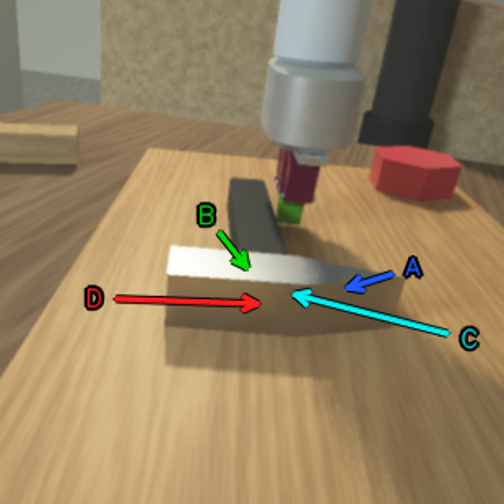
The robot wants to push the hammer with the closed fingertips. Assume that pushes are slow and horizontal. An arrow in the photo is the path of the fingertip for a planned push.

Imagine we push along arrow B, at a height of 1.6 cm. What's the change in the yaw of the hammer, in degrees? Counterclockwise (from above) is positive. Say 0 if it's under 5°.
-16
